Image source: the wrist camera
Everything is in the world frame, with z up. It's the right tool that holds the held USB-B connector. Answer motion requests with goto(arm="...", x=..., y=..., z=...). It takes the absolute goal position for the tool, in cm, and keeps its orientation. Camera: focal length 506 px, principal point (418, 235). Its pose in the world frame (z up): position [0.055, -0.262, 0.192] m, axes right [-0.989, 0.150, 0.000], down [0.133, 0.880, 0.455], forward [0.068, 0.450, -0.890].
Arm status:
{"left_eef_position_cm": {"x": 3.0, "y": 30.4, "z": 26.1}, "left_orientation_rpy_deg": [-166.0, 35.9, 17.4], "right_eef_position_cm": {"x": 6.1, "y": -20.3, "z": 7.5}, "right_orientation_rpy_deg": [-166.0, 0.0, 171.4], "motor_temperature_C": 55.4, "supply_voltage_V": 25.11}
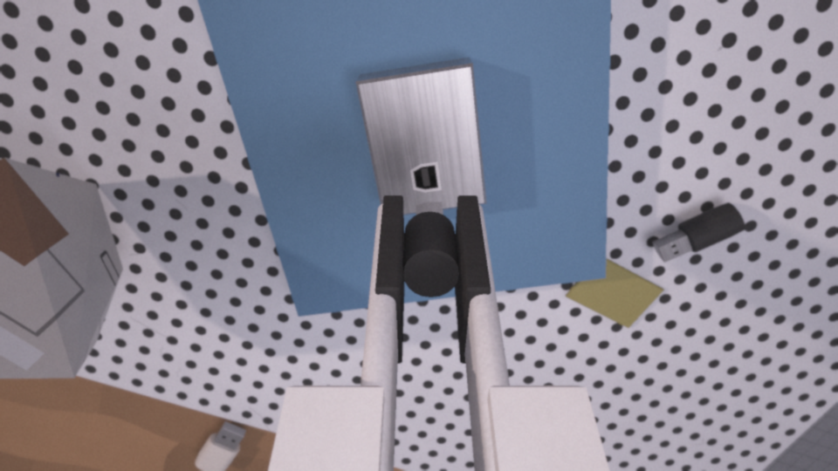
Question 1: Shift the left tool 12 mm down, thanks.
goto(arm="left", x=3.0, y=30.4, z=24.9)
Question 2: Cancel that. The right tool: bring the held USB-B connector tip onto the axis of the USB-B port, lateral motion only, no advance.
goto(arm="right", x=6.2, y=-20.3, z=7.5)
